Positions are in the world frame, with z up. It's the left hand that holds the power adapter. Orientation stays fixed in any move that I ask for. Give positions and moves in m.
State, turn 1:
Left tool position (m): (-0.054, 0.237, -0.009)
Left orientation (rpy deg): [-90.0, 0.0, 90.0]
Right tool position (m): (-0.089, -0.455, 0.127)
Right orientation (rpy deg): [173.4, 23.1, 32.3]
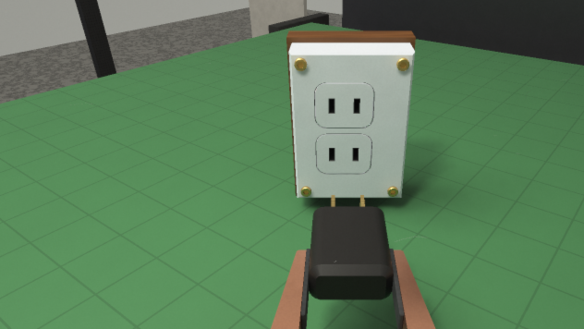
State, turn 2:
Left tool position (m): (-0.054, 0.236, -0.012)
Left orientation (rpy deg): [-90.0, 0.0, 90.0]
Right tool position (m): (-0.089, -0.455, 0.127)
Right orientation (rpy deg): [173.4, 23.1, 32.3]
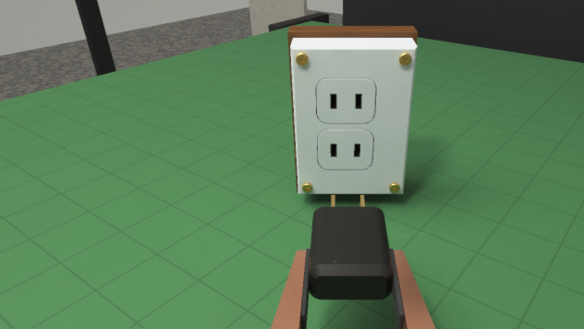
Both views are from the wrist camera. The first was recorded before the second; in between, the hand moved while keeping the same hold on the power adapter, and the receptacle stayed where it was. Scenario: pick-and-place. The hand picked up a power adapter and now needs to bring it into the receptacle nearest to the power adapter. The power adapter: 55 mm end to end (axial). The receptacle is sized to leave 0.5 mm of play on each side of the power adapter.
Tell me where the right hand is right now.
(-0.089, -0.455, 0.127)
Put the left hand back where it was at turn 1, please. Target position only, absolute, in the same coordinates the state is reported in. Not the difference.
(-0.054, 0.237, -0.009)
